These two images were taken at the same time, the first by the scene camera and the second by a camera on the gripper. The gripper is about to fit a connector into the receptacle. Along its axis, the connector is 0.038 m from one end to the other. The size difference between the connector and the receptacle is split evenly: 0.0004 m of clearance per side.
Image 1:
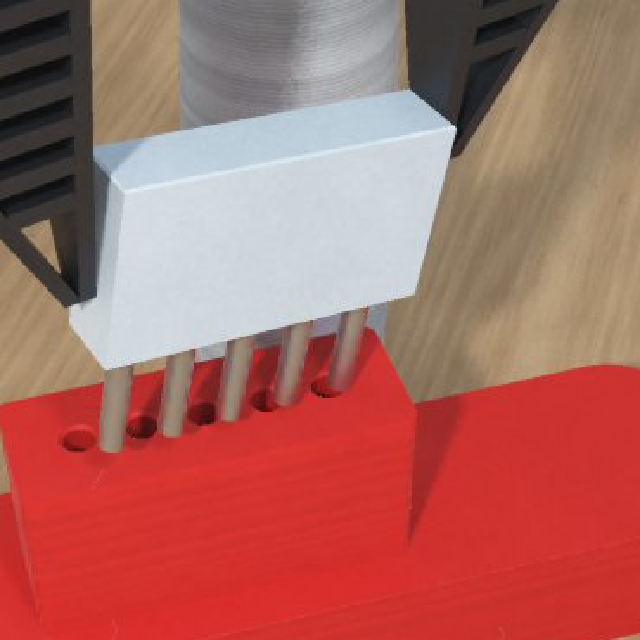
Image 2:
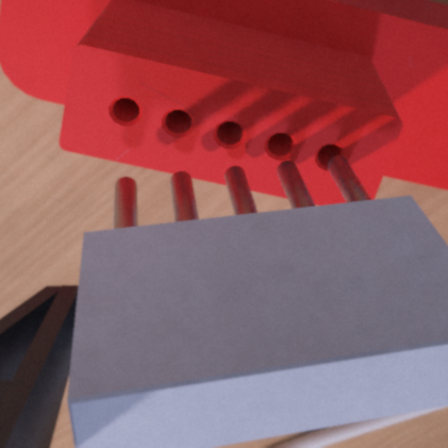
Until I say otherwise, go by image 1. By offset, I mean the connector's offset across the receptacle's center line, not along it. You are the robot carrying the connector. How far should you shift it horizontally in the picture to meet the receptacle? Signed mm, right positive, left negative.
-3 mm

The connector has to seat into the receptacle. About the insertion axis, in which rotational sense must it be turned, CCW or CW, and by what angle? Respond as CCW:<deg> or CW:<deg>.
CW:14

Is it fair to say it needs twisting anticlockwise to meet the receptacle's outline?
No

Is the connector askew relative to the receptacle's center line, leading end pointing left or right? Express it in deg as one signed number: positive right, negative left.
-10

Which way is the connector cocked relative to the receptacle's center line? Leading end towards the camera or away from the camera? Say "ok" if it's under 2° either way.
Towards

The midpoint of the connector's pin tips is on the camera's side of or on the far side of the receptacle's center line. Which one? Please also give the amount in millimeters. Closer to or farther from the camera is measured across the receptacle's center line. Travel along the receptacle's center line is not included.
4 mm to the camera's side

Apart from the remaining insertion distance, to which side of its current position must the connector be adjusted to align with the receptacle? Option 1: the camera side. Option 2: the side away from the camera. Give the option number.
2
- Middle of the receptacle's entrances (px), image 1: (204, 411)
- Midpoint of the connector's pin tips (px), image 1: (228, 413)
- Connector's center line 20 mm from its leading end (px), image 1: (252, 277)
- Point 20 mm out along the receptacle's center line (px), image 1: (197, 287)
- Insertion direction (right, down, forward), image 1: [0.07, 0.71, 0.70]
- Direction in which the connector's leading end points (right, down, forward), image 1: [-0.10, 0.76, 0.64]
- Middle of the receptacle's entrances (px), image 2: (229, 134)
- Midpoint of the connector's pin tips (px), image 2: (234, 174)
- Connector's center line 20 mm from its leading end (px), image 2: (261, 265)
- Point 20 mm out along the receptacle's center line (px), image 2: (224, 214)
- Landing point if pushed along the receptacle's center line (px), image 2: (235, 162)
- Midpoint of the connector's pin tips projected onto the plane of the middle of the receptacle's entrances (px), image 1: (229, 432)
